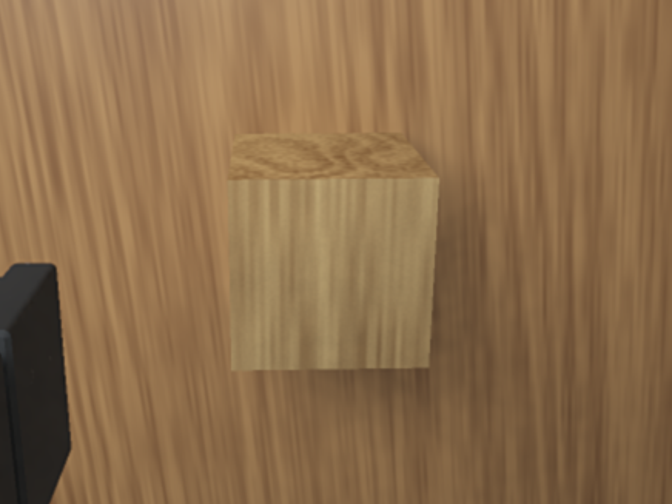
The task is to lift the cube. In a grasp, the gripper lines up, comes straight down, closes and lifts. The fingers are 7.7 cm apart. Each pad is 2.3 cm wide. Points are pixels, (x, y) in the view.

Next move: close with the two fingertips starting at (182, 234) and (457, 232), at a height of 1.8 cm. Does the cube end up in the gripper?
Yes.
